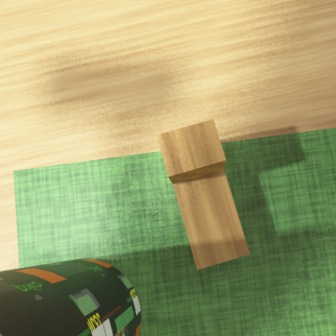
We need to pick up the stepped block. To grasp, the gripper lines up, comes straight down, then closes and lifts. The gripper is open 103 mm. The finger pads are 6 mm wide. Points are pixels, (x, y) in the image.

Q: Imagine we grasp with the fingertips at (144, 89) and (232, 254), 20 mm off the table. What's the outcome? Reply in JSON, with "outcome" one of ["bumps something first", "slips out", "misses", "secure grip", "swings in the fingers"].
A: {"outcome": "secure grip"}
